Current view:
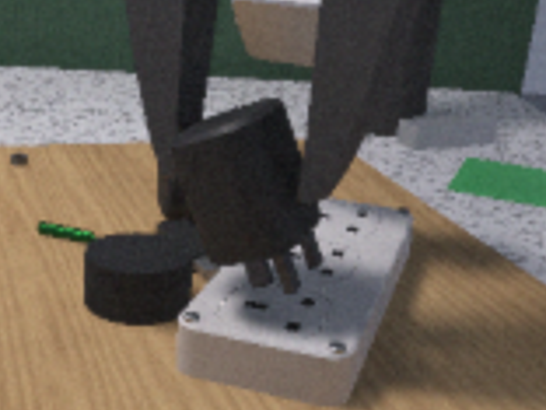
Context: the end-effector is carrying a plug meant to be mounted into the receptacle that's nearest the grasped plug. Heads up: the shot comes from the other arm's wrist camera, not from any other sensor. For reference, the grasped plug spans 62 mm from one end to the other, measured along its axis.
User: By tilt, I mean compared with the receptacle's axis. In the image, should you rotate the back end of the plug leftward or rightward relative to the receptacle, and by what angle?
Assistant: Rightward, 24°

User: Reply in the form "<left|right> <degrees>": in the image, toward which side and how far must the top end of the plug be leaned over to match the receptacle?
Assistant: right 24

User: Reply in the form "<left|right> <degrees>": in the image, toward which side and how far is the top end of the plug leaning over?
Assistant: left 24

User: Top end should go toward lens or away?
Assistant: toward

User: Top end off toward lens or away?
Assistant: away

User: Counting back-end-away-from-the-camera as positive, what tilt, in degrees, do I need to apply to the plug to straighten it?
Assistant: -5 degrees
